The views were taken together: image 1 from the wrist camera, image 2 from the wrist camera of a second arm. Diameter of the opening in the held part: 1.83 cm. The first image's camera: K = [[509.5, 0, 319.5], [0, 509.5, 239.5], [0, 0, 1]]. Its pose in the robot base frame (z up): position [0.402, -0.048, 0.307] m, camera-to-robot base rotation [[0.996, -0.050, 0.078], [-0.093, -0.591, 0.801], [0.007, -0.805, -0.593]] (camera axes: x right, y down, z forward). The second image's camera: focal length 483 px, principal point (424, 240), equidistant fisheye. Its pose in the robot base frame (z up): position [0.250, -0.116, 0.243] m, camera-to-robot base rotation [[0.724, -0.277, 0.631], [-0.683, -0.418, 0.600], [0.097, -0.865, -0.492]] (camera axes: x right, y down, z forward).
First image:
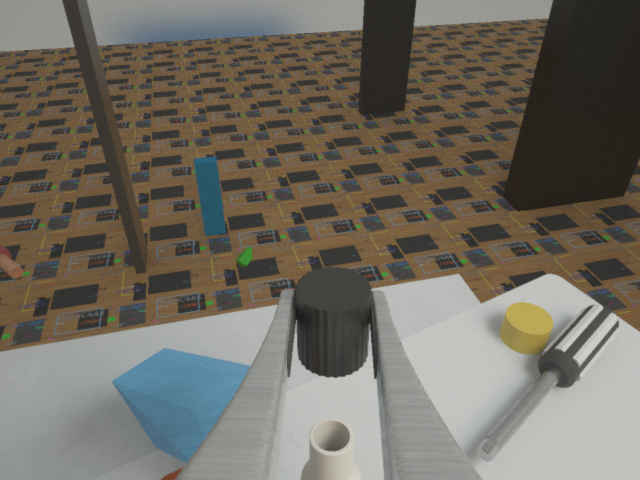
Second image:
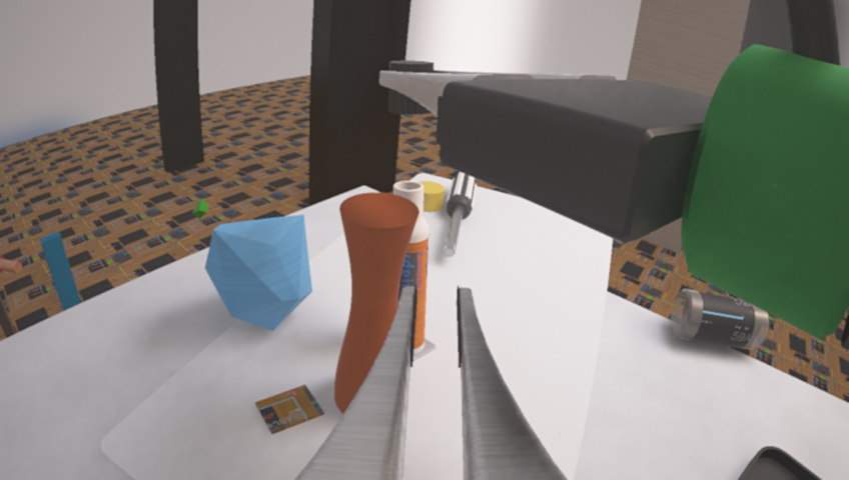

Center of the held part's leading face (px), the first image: (332, 352)
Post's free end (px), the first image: (331, 435)
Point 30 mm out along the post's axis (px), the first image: (332, 376)
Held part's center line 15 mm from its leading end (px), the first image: (333, 315)
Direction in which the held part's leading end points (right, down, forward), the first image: [0.00, 0.86, 0.51]
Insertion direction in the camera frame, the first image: [0.00, 0.86, 0.51]
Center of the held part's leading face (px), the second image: (410, 110)
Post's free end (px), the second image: (408, 185)
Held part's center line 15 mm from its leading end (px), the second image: (411, 82)
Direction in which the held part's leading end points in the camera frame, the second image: [-0.03, 0.90, 0.43]
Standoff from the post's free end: 41 mm
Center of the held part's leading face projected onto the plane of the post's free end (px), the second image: (409, 186)
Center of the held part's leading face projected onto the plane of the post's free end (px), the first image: (331, 436)
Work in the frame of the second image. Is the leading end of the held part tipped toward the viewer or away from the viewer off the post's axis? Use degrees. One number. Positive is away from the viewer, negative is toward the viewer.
0
